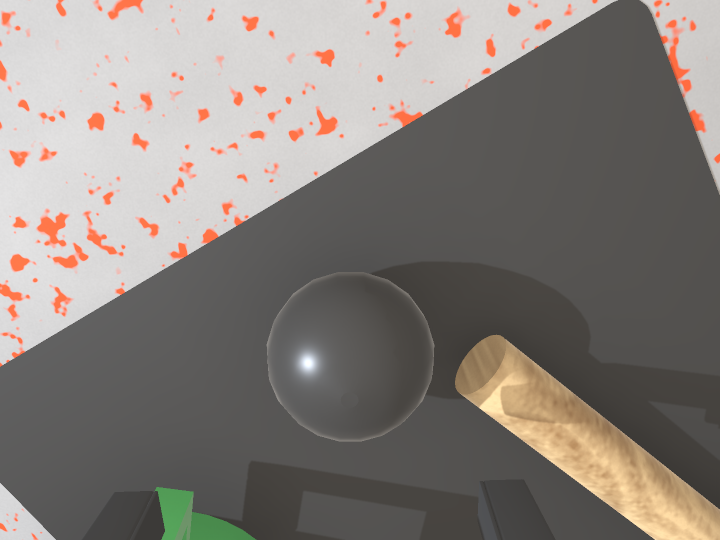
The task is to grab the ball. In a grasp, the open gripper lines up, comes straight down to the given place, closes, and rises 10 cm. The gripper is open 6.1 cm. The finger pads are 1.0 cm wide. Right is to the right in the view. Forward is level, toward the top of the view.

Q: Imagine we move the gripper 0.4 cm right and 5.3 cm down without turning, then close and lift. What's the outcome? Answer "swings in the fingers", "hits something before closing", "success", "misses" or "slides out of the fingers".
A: success
